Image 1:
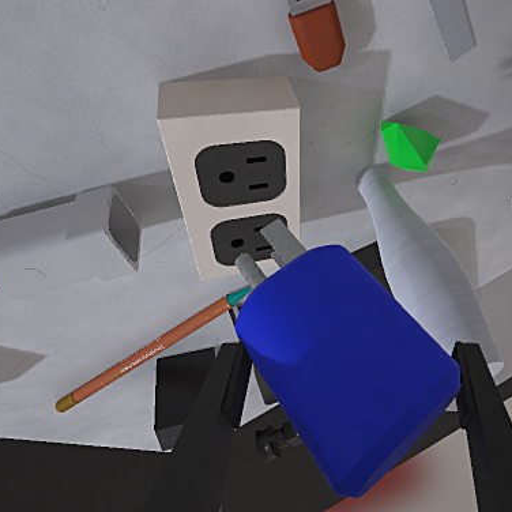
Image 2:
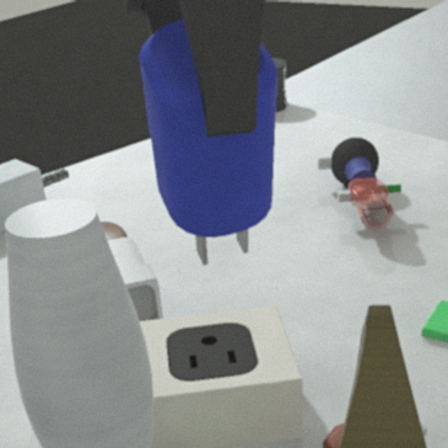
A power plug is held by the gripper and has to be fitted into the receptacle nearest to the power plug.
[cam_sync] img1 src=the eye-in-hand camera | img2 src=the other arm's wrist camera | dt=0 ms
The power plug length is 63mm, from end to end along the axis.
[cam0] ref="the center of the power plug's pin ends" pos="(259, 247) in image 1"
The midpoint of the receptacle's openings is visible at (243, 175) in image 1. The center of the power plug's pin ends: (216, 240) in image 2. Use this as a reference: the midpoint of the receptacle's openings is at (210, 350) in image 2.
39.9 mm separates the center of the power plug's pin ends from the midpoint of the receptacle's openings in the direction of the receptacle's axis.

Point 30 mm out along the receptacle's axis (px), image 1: (254, 233)
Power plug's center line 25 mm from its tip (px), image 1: (307, 308)
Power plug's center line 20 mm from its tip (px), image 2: (214, 191)
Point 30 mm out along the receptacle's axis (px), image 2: (203, 271)
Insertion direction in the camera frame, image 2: [0.08, 0.82, 0.57]
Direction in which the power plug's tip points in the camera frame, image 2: [0.04, 0.56, 0.82]
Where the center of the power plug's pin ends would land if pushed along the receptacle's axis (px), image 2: (225, 349)
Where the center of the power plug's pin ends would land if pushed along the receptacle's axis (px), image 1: (243, 165)

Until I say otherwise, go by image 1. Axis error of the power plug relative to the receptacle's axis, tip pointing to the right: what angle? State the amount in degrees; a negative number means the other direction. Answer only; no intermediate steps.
-21

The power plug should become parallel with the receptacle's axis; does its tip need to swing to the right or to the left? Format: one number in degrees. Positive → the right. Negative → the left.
21

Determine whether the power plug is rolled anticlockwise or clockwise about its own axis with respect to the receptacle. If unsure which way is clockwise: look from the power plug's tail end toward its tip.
Anticlockwise

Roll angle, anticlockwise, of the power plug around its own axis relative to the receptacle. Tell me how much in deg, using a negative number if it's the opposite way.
12

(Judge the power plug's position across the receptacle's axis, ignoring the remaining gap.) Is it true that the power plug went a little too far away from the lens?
No

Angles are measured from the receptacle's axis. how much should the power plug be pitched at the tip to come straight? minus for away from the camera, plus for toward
-2°

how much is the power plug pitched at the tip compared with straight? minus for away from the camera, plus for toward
+2°
